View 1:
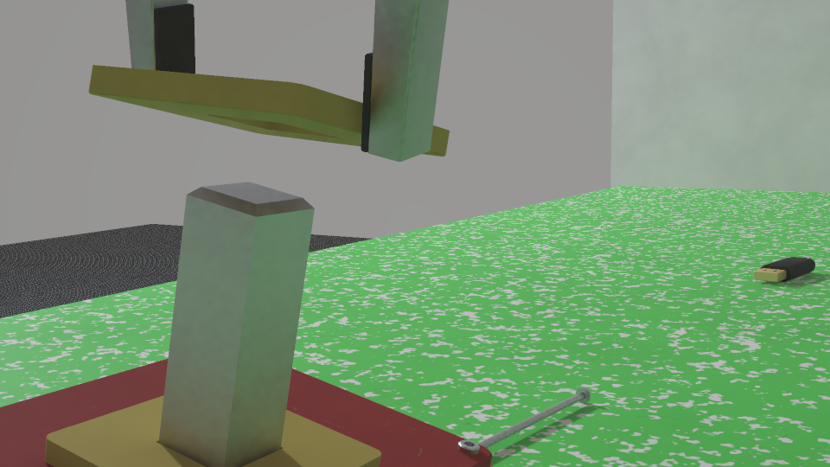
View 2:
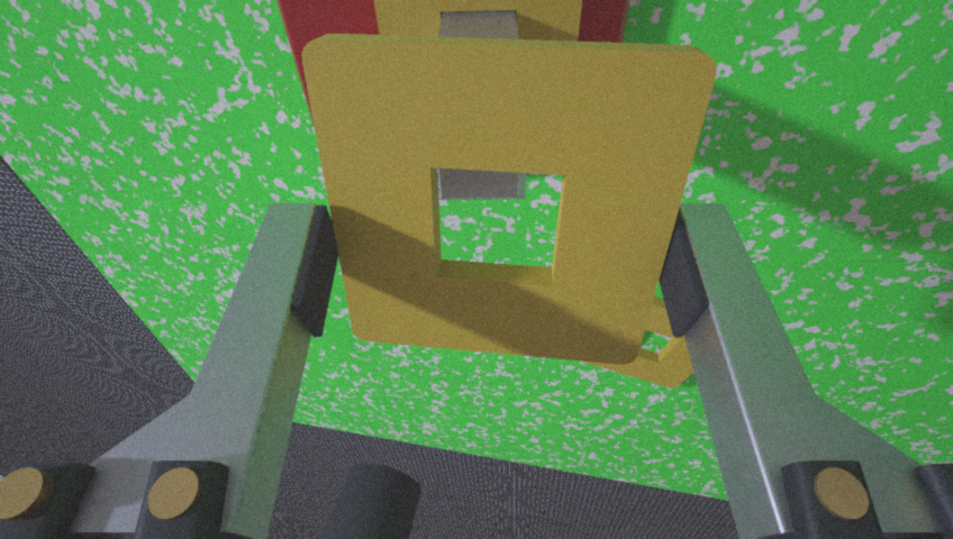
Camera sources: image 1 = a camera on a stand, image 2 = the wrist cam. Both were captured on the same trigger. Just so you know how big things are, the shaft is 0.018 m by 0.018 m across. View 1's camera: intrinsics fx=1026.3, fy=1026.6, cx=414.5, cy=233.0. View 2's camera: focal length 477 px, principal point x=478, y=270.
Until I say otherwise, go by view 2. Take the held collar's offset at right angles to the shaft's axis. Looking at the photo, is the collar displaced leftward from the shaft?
No

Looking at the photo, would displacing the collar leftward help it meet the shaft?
Yes

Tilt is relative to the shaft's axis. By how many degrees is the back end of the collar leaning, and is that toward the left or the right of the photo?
6°, toward the left.

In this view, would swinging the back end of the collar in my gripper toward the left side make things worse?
Yes

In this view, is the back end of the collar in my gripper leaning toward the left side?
Yes

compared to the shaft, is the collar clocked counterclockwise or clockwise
clockwise

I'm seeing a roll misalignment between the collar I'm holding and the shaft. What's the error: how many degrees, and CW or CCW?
2° CW

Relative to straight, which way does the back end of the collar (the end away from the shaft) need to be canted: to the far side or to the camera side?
Far side

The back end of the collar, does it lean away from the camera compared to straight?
No
